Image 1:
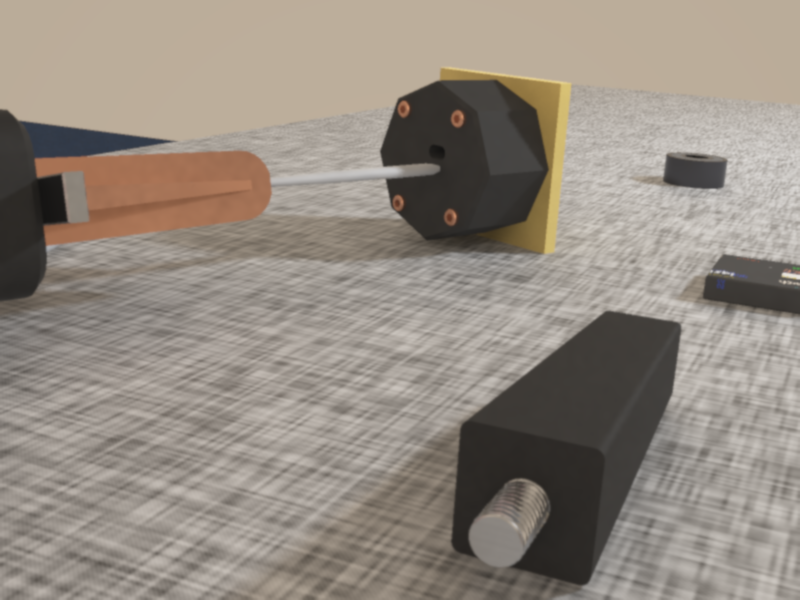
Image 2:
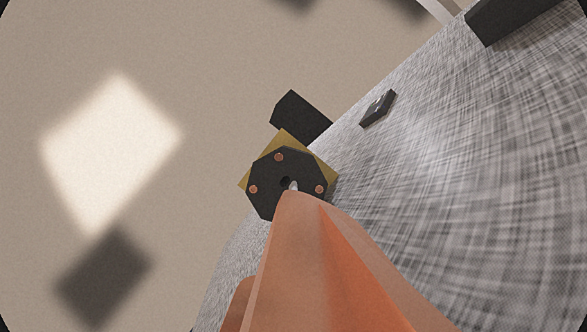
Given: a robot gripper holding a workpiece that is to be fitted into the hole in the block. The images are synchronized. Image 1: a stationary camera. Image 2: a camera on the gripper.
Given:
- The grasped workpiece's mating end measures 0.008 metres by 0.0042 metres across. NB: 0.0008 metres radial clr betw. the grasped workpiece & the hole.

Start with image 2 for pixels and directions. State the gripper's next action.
Turn the workpiece 6° clockwise, as seen from its tail end. Shift the workpiece 6.3 mm left and 1.9 mm up in the image. Then guide it straight in.
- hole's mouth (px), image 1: (437, 152)
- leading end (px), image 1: (436, 168)
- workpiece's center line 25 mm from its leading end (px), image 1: (389, 172)
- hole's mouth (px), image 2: (284, 181)
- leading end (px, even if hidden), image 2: (292, 184)
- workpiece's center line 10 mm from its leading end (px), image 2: (292, 187)
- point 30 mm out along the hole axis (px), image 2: (282, 191)
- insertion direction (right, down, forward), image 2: [0.00, -0.13, 0.99]
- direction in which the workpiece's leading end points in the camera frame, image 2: [0.00, -0.13, 0.99]
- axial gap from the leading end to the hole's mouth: 2.3 mm
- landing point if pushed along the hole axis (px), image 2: (292, 183)
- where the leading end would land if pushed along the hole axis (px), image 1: (440, 168)
